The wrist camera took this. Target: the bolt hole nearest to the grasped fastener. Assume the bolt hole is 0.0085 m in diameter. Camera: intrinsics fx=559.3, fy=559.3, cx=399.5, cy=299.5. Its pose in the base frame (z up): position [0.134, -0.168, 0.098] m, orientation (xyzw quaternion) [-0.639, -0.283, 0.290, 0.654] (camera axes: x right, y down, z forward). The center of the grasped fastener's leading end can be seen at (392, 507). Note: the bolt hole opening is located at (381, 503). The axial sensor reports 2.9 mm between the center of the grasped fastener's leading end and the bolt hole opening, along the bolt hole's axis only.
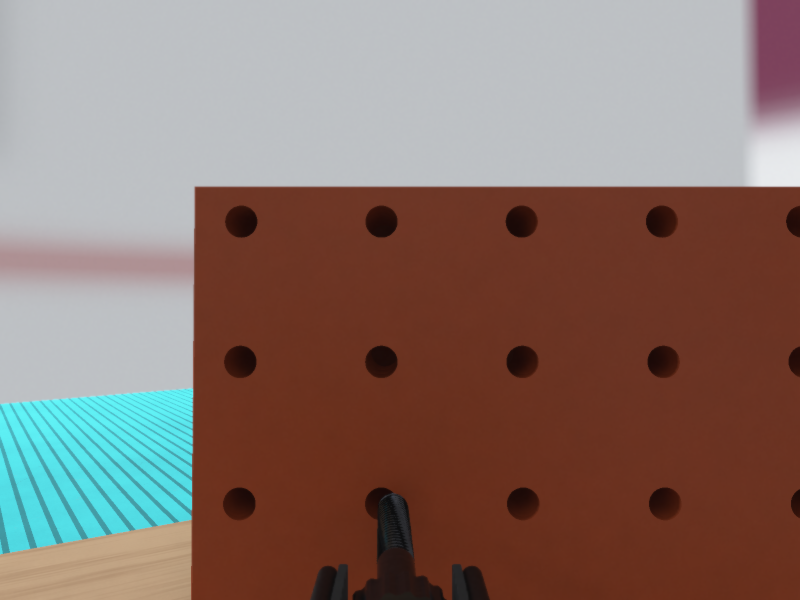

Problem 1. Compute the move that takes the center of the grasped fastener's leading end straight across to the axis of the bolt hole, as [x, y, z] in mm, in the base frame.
[-2.1, -2.3, 0.0]
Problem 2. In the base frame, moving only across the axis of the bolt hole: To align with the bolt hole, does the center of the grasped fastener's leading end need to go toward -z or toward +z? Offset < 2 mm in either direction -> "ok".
ok
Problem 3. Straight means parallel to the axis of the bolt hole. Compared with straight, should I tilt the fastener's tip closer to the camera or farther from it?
Farther from the camera.
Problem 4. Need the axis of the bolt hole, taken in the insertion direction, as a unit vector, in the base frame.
[-0.74, 0.67, 0.00]
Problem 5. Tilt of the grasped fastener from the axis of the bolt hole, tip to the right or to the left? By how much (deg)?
Left, 2°
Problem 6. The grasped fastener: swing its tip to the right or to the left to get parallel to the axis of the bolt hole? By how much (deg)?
Right, 2°
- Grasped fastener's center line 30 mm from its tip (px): (396, 571)
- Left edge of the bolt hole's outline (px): (365, 502)
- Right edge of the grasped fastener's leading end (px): (407, 508)
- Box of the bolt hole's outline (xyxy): [365, 487, 397, 520]
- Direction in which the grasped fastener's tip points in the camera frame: [-0.03, -0.06, 1.00]
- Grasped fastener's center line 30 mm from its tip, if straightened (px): (391, 559)
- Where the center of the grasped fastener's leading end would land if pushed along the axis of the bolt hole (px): (393, 503)
